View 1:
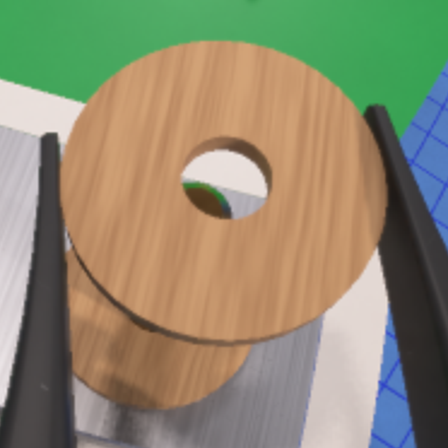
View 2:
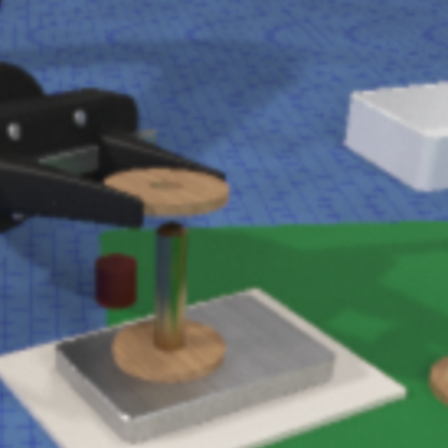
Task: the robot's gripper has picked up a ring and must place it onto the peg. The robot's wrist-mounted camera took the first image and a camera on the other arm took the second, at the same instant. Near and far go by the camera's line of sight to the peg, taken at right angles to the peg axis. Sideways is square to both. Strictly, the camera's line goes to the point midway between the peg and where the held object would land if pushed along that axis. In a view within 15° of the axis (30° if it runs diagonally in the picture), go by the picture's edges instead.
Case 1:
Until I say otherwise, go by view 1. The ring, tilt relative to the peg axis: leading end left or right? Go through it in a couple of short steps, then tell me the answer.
Leading end at [223, 189]
10 mm back along its center line: [233, 157]
If it were straight, that would be at [239, 154]
The difference has a component of 4.3 px left
At about 8.12 px/mm, that's 4.3 / 8.12 = 0.5 mm
Its top leans asin(0.5 / 10) = 3° that way, so its leading end points right
=> Right

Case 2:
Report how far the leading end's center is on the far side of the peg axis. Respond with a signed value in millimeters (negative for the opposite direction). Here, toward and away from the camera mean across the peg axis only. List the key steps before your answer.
View 1: leading end at [223, 189], peg at [197, 210]
View 2: leading end at [165, 198], peg at [171, 225]
Let g be the gap along the axis, d the offset away from view 1's camera, and s the offset to the right in view 1
s ≈ 2.2 mm
In view 1 it looks 3.8 mm out along the axis: 0.45 g + 0.89 d - 0.02 s = 3.8
In view 2 it looks 9.1 mm out along the axis: 0.92 g - 0.36 d - 0.14 s = 9.1
Solving: g = 9.9 mm, d = -0.7 mm
=> -0.7

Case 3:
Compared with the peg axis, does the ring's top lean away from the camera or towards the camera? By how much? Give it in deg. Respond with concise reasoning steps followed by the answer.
Leading end at [223, 189]
10 mm back along its center line: [233, 157]
If it were straight, that would be at [239, 154]
The difference has a component of 5.3 px towards the camera
At about 6.97 px/mm, that's 5.3 / 6.97 = 0.8 mm
Its top leans asin(0.8 / 10) = 5° that way, so its leading end points away from the camera
=> Towards, 5°

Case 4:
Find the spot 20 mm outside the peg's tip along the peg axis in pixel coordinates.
[224, 143]

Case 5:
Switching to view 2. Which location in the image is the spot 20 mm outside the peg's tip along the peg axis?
[173, 169]

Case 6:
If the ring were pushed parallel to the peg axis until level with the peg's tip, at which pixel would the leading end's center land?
[165, 225]

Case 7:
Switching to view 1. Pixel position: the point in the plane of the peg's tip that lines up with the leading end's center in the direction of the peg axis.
[209, 219]

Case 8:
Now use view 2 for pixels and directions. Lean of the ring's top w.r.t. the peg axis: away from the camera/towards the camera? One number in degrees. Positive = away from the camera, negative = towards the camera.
+5

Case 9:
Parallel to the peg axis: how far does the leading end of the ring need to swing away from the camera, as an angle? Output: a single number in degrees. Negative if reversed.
+5
